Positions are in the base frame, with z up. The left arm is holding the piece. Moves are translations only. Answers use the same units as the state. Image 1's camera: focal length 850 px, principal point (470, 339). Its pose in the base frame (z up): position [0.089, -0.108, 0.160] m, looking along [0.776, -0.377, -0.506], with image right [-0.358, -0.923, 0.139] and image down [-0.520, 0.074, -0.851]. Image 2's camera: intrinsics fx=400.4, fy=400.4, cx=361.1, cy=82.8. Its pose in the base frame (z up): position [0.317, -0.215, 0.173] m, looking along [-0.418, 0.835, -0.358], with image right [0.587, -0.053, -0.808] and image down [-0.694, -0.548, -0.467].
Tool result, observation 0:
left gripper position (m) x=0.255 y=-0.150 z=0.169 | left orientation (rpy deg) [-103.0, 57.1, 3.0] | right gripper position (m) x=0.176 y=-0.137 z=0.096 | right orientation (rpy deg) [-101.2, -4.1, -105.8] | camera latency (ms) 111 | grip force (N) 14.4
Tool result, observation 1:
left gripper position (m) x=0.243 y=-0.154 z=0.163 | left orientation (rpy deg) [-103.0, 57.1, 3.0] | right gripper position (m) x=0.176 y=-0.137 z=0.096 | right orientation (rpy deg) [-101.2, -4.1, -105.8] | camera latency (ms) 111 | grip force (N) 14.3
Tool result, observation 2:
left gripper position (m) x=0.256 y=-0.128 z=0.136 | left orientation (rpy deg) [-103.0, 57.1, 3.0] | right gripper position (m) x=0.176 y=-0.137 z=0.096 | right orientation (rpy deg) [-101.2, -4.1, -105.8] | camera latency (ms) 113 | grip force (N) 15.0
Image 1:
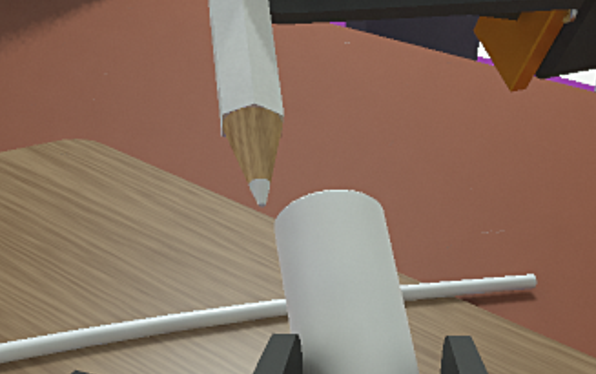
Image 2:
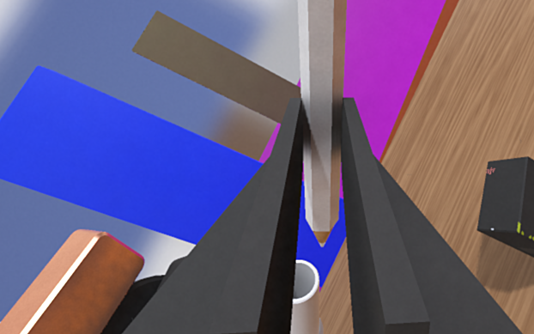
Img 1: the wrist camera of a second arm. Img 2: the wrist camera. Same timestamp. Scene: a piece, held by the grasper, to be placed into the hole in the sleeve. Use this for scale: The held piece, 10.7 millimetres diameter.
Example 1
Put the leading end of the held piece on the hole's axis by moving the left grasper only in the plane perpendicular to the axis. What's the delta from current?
x=-0.005 y=-0.007 z=0.007

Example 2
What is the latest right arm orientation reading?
[-101.2, -4.1, -105.8]

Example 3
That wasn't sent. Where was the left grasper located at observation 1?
x=0.243 y=-0.154 z=0.163
